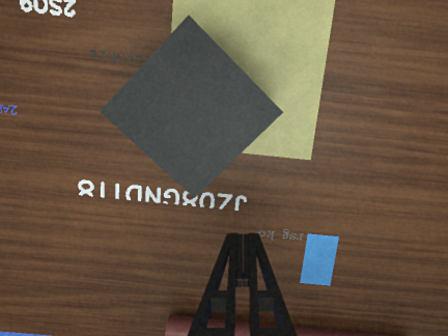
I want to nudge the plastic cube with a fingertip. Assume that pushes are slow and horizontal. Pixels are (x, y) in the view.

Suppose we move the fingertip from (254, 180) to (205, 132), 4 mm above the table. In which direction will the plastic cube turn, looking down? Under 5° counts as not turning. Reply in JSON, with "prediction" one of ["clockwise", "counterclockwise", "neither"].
{"prediction": "clockwise"}
